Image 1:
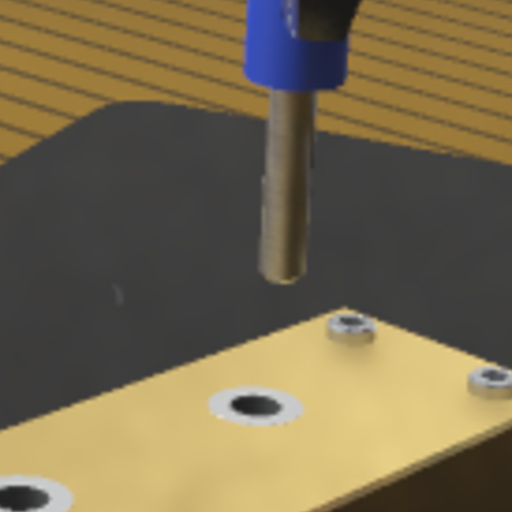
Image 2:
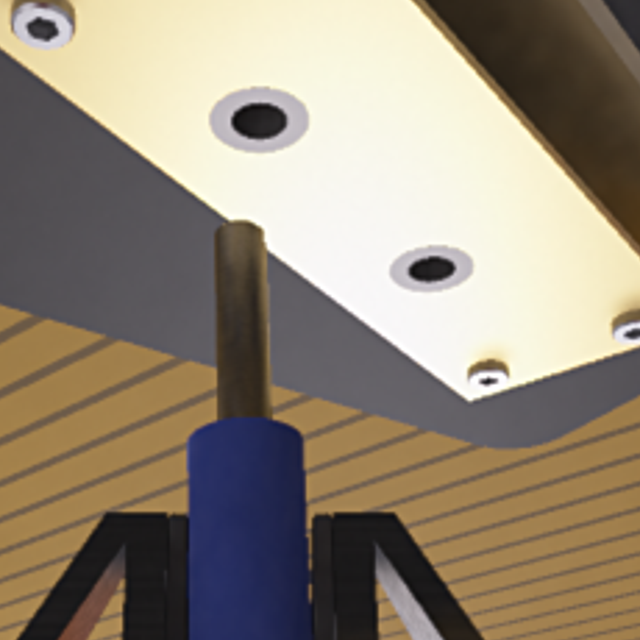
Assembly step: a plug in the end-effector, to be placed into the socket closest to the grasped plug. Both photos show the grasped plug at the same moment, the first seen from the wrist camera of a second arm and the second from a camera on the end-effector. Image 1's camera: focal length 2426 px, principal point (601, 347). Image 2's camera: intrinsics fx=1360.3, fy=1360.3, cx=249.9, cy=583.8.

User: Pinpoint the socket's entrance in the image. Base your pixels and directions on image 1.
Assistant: (256, 406)
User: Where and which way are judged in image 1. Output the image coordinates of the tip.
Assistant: (281, 277)
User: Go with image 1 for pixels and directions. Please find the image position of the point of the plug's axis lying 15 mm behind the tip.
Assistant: (292, 110)
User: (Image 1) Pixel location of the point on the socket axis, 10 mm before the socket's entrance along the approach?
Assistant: (263, 299)
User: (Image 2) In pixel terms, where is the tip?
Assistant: (239, 228)
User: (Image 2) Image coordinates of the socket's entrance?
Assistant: (259, 121)
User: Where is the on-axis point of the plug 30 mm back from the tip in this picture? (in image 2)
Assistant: (249, 600)
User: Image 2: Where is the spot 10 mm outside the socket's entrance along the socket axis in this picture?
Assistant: (259, 226)
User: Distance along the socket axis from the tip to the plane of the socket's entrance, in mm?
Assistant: 11 mm
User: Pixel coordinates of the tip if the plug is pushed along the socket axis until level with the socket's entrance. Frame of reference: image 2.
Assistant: (240, 106)
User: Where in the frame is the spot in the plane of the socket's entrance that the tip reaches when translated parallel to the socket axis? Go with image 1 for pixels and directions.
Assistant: (273, 398)
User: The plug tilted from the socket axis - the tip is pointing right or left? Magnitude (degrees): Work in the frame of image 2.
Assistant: Left, 1.4°
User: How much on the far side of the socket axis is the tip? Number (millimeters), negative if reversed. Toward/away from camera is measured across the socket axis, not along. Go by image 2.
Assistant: -2
